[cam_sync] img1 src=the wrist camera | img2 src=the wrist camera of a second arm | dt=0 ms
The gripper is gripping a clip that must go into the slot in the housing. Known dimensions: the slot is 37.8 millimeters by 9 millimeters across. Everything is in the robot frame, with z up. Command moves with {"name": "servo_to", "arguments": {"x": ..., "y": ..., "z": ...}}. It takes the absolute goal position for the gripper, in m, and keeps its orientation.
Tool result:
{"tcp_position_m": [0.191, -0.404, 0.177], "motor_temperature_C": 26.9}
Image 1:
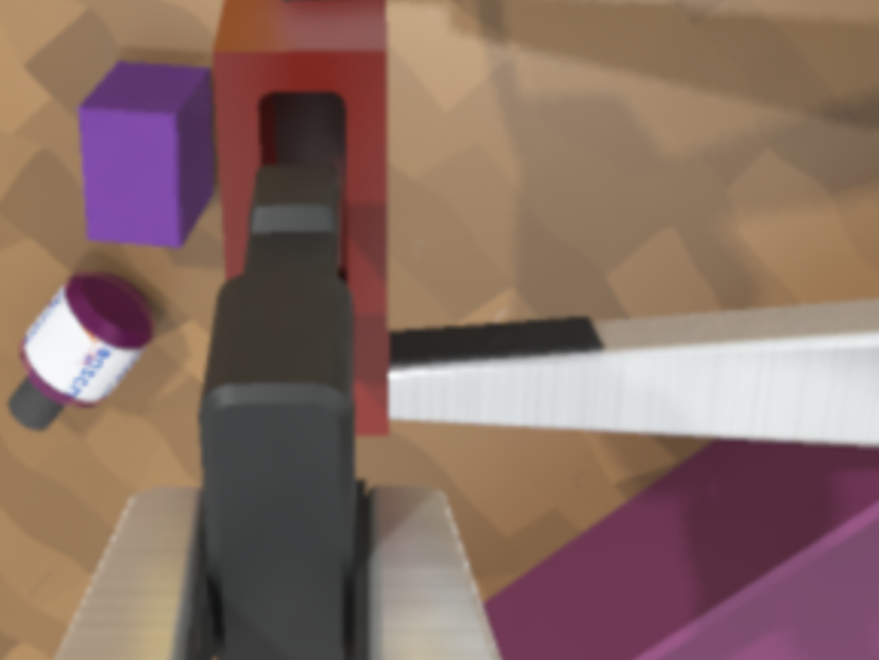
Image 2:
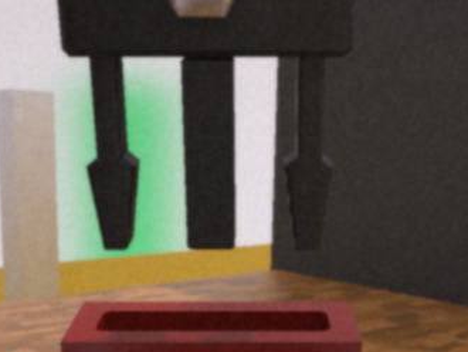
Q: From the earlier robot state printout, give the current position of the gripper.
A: [0.191, -0.404, 0.177]
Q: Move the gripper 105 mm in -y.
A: {"name": "servo_to", "arguments": {"x": 0.191, "y": -0.509, "z": 0.177}}
